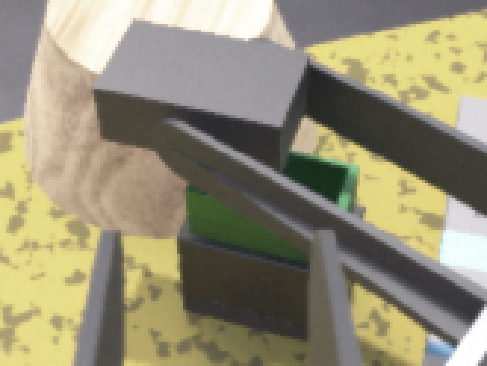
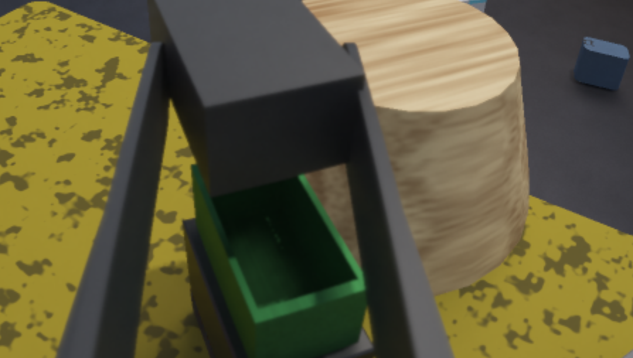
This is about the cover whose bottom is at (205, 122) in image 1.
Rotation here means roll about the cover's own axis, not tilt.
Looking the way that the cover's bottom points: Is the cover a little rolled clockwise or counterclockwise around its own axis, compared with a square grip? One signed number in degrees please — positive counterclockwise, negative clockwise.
19
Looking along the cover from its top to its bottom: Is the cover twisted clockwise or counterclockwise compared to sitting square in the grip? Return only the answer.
Counterclockwise
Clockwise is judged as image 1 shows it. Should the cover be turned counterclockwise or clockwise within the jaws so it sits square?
Clockwise
